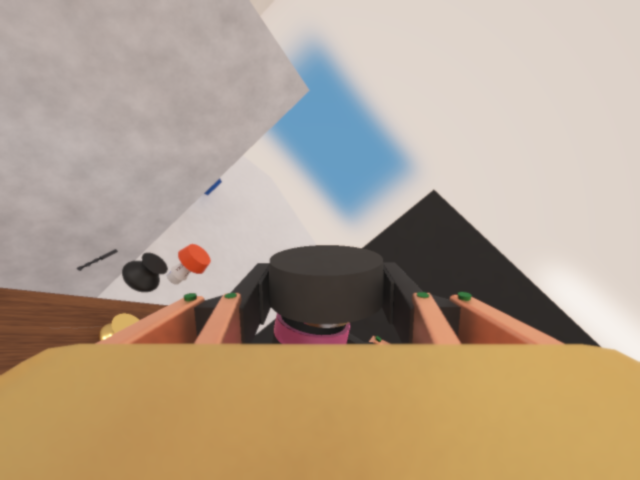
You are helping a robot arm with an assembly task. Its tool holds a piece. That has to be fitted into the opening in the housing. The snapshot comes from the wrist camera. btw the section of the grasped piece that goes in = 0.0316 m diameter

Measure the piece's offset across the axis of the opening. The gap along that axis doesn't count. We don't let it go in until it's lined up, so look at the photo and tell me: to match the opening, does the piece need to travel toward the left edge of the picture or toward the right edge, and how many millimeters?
Toward the left edge, 6.4 mm

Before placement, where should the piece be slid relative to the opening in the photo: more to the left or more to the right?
It should be slid more to the left.

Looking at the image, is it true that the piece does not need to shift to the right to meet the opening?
Yes

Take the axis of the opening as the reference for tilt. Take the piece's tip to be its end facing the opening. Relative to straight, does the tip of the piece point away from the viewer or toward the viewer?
away

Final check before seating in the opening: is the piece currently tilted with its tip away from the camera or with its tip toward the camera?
It is tilted with its tip 1.8° away from the camera.

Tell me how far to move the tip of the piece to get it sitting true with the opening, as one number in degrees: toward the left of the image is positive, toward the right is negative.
10.4°

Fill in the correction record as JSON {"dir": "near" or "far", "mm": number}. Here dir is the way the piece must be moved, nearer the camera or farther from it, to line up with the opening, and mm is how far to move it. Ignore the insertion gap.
{"dir": "far", "mm": 13.0}

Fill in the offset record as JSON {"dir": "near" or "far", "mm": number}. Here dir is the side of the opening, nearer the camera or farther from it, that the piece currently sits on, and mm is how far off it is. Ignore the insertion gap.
{"dir": "near", "mm": 13.0}

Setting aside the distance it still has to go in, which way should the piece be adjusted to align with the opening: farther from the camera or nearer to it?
Farther
